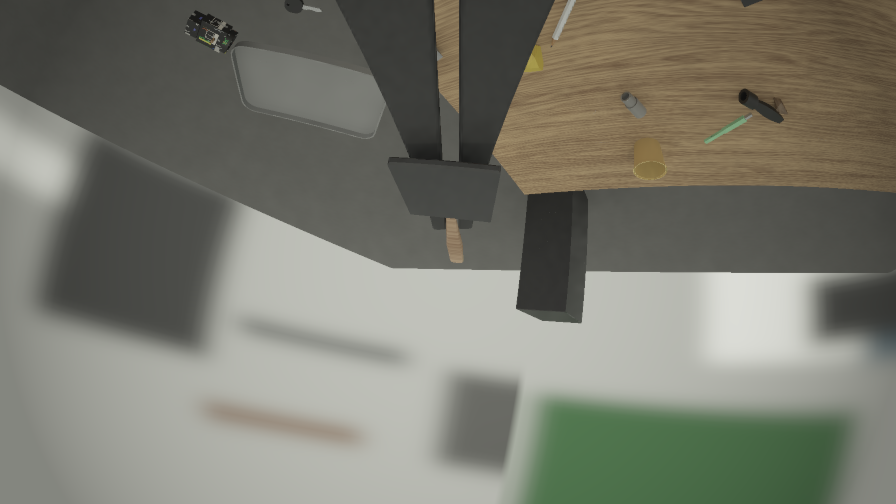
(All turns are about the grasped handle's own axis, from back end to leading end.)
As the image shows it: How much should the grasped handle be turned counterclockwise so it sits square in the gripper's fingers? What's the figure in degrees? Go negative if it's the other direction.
8
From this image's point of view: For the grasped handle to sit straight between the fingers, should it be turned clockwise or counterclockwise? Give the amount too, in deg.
8° counterclockwise
